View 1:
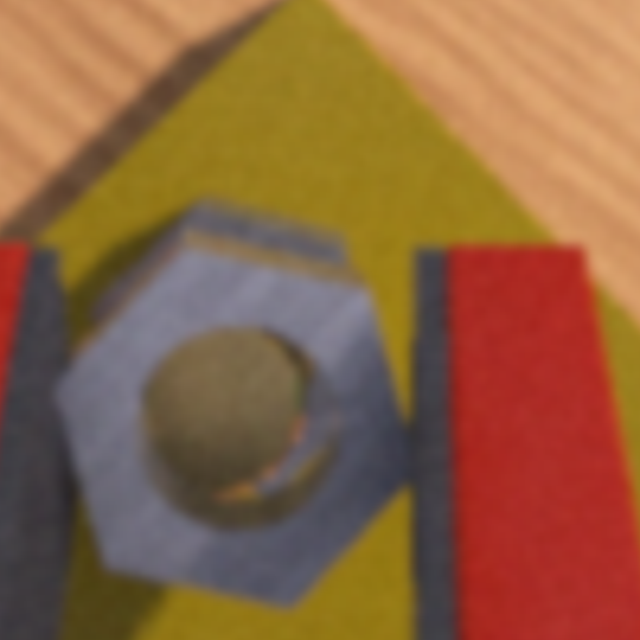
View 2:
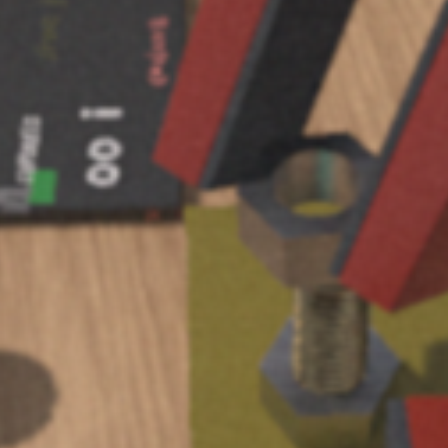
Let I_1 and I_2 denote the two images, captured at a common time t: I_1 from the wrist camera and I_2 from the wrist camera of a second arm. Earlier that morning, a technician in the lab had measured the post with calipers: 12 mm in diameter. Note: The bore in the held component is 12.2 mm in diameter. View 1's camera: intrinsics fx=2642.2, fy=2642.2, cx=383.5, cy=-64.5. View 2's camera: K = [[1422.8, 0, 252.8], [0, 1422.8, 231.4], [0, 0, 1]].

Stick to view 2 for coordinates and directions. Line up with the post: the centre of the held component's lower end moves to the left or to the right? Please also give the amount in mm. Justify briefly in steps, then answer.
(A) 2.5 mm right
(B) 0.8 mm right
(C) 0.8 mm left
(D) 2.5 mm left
Leading end at (318, 233), post at (334, 259)
Gap along the axis ≈ 5.5 mm
Pushed straight on, it lands at (317, 259)
Its miss has a component of 17.5 px to the left
Scale that way ≈ 6.99 px/mm
Offset = 17.5 / 6.99 = 2.5 mm
=> A
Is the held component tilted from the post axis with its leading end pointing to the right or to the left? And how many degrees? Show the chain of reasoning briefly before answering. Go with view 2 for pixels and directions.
Leading end at (318, 233)
10 mm back along its center line: (316, 183)
If it were straight, that would be at (319, 185)
The difference has a component of 2.8 px to the left
At about 7.41 px/mm, that's 2.8 / 7.41 = 0.4 mm
Its rear end leans asin(0.4 / 10) = 2° that way, so its leading end points to the right
=> 2° right
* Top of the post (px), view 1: (212, 409)
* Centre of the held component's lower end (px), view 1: (238, 399)
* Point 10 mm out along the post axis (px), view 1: (202, 437)
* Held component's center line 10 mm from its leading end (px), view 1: (237, 428)
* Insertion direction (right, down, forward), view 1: [0.00, 0.01, 1.00]
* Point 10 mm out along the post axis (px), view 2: (337, 213)
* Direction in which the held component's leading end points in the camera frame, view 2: [0.05, 0.68, 0.73]
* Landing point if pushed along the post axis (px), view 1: (243, 385)
